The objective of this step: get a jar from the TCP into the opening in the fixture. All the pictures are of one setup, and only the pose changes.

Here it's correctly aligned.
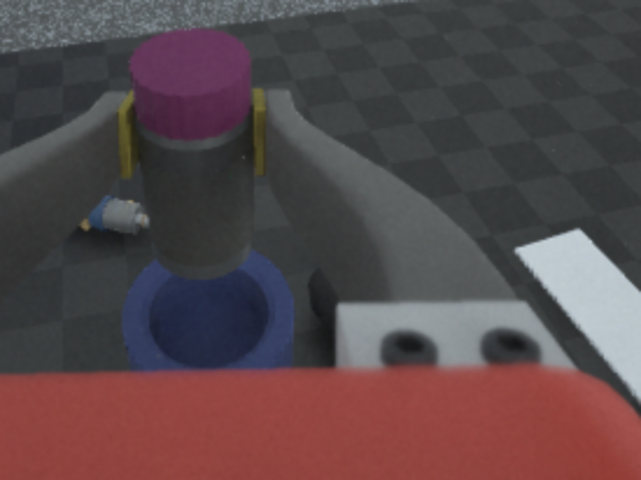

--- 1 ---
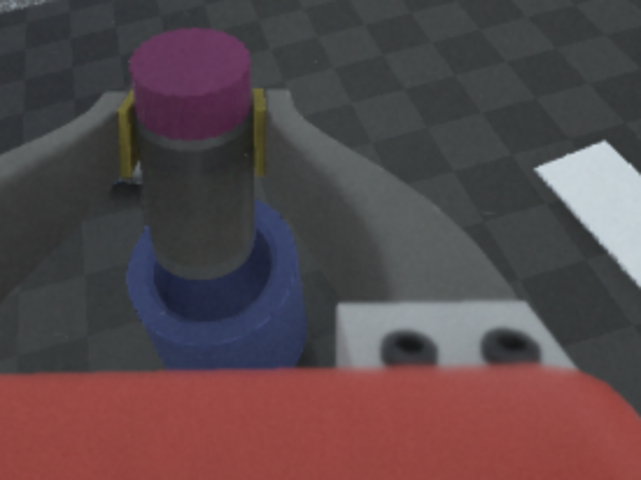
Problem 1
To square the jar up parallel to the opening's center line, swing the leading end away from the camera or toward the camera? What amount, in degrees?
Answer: 5° away
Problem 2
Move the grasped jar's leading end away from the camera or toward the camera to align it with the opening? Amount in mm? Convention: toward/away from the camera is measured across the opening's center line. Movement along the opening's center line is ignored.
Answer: 6 mm away
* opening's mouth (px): (211, 261)
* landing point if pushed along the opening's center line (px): (215, 278)

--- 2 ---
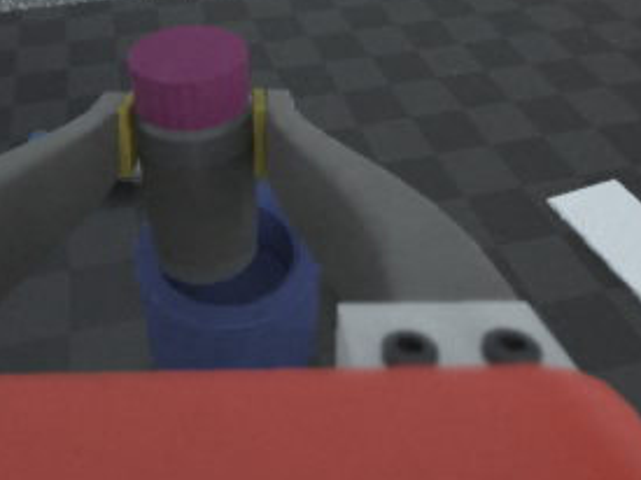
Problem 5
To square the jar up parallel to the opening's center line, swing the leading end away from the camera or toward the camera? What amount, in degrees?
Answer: 5° away
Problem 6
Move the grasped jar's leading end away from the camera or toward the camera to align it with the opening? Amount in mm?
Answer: 4 mm away
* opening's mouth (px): (228, 244)
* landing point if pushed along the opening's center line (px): (206, 256)

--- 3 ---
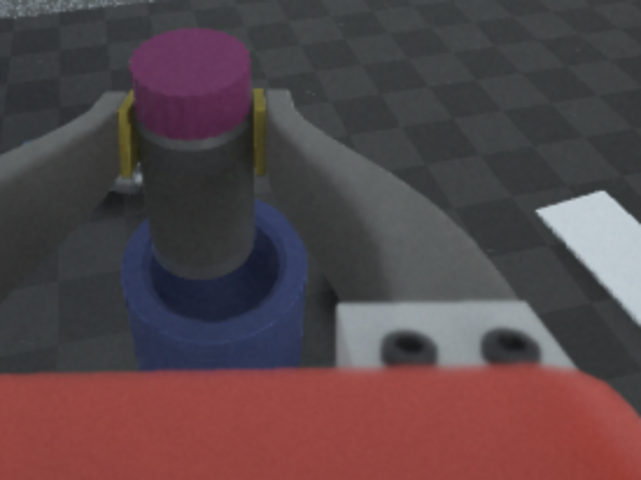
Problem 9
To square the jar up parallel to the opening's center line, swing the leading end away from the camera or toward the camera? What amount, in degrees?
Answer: 0°
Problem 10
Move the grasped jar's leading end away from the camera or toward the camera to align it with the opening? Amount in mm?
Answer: 1 mm toward
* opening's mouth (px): (214, 258)
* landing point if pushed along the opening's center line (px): (204, 256)

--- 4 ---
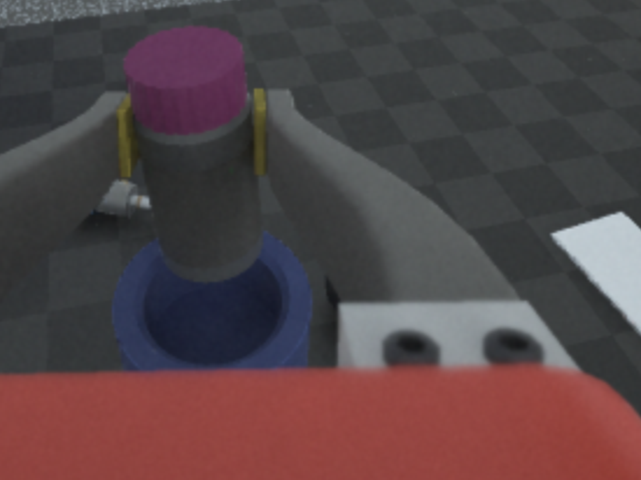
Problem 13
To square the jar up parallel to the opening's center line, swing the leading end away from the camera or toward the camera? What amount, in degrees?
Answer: 3° away
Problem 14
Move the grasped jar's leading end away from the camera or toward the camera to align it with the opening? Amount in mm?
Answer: 12 mm toward
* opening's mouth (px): (212, 295)
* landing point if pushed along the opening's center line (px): (213, 257)

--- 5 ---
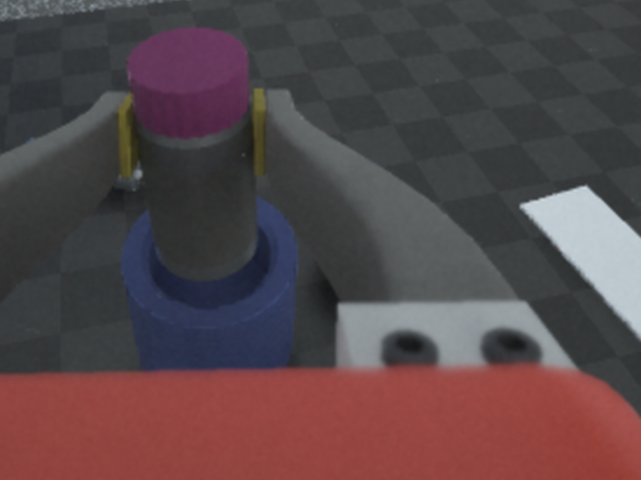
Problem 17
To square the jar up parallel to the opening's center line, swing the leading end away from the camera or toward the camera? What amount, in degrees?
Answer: 1° away
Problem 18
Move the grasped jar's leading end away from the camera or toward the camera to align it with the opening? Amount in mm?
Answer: 8 mm away
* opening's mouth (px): (209, 249)
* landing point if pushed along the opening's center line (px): (209, 272)

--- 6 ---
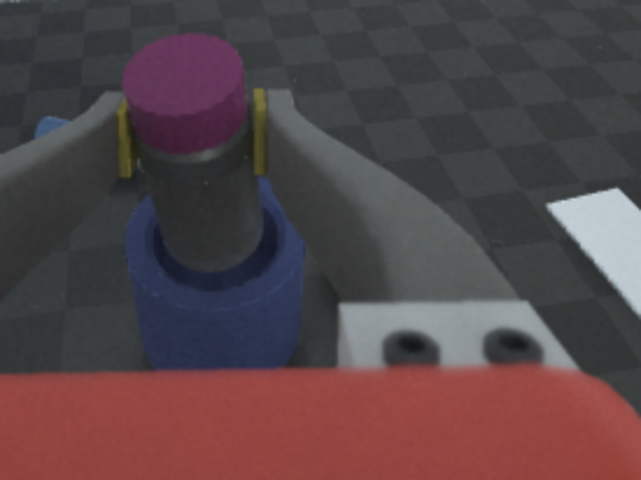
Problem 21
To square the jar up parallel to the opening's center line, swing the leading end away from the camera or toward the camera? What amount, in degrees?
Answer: 6° toward
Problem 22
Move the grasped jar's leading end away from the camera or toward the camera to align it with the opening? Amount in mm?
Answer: 2 mm away
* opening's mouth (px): (215, 231)
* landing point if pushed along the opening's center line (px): (214, 238)

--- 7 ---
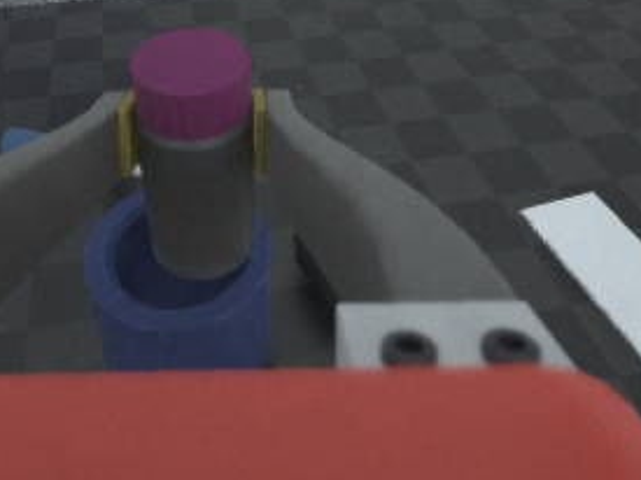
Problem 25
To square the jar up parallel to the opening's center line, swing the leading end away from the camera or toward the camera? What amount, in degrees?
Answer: 0°
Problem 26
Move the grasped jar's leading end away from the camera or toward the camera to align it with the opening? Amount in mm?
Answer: 2 mm away
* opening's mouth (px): (178, 247)
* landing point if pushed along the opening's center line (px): (204, 248)
